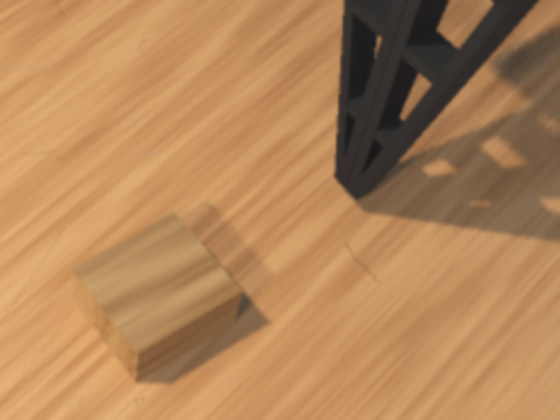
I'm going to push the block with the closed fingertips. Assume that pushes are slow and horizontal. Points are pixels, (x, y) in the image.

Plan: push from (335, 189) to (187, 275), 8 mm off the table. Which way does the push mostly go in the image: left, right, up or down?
left

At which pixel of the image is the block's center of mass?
(155, 296)

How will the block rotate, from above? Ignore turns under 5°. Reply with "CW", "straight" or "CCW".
straight
